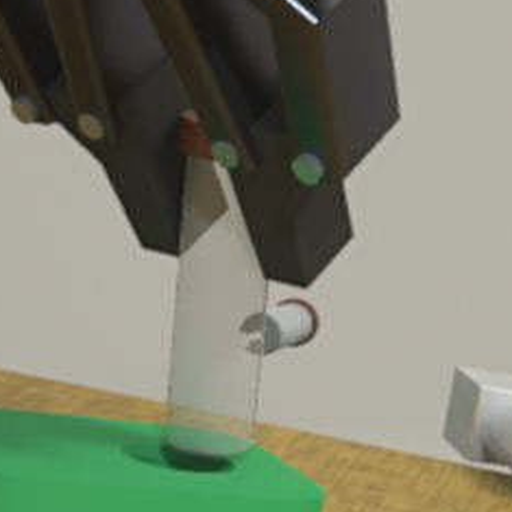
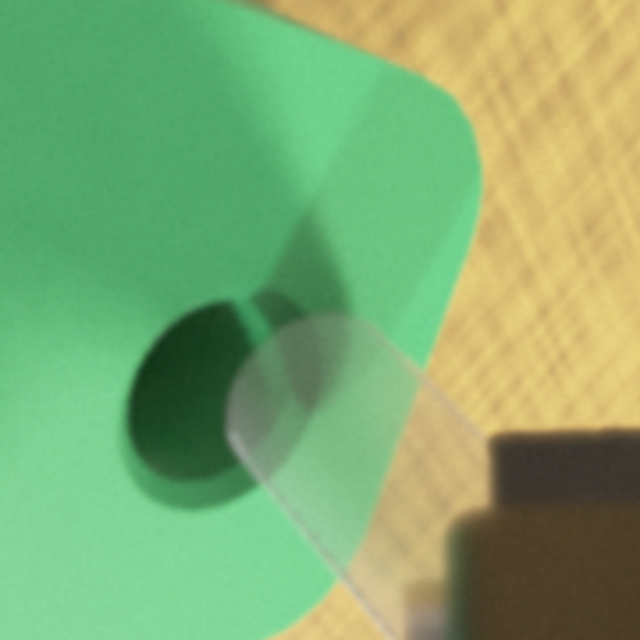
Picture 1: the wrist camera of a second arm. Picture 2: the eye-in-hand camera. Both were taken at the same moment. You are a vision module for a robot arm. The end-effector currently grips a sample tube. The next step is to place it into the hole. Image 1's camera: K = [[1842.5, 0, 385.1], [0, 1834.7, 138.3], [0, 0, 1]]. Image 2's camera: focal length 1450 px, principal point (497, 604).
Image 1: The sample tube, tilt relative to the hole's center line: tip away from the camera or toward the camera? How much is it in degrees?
away, 10°
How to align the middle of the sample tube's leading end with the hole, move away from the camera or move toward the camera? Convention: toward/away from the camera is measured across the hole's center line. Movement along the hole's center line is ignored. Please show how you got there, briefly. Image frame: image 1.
Image 1: tip at (208, 443), hole at (177, 458)
Image 2: tip at (308, 391), hole at (224, 402)
Let g be the gap along the axis, d the offset away from image 1's camera, and s the offset to the right in image 1
s ≈ 4.5 mm
In image 1 it looks 3.1 mm out along the axis: 0.98 g + 0.2 d = 3.1
In image 2 it looks -4.5 mm across the axis (down is positive): -1.0 d - 0.03 s = -4.5
Solving: g = 2.3 mm, d = 4.4 mm
Answer: toward
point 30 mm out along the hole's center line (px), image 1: (210, 277)
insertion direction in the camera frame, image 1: [-0.18, 0.98, 0.01]
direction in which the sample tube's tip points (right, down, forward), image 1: [-0.10, 0.98, 0.19]
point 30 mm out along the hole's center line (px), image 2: (489, 588)
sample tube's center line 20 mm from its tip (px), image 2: (437, 534)
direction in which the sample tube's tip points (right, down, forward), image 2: [-0.54, -0.59, 0.60]
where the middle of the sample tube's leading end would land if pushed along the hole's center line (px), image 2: (290, 379)
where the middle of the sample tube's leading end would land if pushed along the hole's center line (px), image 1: (205, 457)
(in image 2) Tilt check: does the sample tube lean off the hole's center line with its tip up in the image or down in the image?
up
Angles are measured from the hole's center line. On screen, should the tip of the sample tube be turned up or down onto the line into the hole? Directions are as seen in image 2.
down
